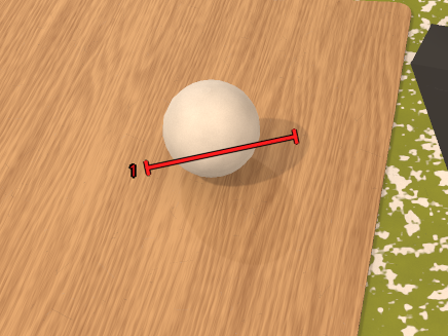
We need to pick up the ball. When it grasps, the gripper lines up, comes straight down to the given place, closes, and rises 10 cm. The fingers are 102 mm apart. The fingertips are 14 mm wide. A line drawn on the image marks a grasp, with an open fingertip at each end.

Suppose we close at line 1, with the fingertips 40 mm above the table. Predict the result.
A finger catches its edge, and pushes it aside.
